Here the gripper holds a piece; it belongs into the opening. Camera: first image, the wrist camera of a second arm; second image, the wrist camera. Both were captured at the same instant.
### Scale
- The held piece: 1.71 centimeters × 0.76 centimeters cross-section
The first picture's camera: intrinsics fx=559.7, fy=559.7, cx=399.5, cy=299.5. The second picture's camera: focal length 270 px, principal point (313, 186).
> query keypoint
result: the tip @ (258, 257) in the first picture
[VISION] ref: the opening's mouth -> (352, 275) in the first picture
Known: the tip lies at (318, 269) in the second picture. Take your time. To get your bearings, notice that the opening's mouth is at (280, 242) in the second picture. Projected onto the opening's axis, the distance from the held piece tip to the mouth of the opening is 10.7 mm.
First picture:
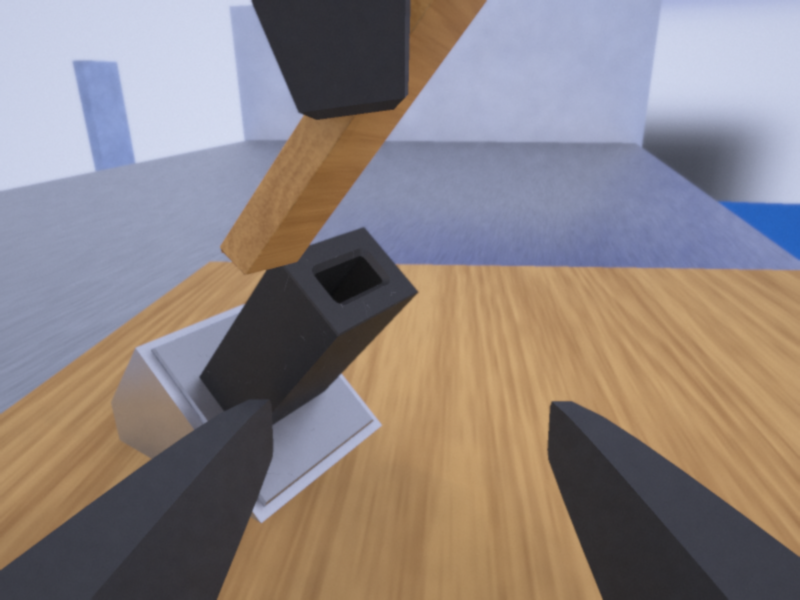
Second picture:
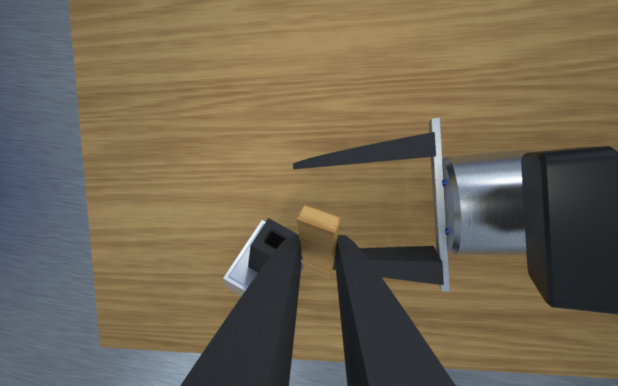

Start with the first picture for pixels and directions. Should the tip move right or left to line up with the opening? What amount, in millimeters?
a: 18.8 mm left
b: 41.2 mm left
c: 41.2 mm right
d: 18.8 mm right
d
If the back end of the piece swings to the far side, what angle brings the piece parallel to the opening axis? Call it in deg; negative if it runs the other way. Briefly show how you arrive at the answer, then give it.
If it were straight, the piece would be seen about 46° from end-on
It's seen about 60° from end-on
Its back end leans 60 - 46 = 14° to the far side, so its tip points to the near side
So: -14
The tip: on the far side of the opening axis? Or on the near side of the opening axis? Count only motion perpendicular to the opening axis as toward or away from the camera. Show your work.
The first picture: tip at (258, 257), opening at (352, 275)
The second picture: tip at (318, 269), opening at (280, 242)
Let g be the gap along the axis, d the offset away from the first picture's camera, and s the offset to the right in the first picture
s ≈ -18.8 mm
In the first picture it looks -8.9 mm out along the axis: 0.77 g + 0.64 d + 0.06 s = -8.9
In the second picture it looks 29.1 mm across the axis (right is positive): -0.97 d - 0.26 s = 29.1
Solving: g = 10.7 mm, d = -25.0 mm
So: Near side
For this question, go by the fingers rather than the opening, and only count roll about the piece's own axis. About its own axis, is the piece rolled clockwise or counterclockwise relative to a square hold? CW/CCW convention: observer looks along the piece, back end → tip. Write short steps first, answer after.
Across its tip, its midline runs from (247, 246) to (269, 269)
Square in the fingers, that would run from (244, 247) to (272, 267)
So it's rolled about 21° clockwise
So: Clockwise
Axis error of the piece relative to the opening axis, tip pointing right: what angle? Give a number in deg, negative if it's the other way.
-1
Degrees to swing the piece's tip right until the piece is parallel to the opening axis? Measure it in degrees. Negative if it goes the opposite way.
1
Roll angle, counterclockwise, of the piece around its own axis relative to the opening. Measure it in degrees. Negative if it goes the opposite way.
4
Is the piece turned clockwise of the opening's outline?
No.
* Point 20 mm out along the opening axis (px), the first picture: (395, 221)
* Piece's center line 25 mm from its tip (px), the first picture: (327, 157)
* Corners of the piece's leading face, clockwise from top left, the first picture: (220, 251), (271, 241), (292, 263), (243, 276)
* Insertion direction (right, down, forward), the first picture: [-0.53, 0.57, 0.62]
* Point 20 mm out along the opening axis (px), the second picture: (284, 231)
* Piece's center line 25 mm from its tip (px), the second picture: (318, 256)
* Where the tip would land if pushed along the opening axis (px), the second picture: (314, 273)
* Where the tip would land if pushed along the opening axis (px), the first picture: (239, 289)
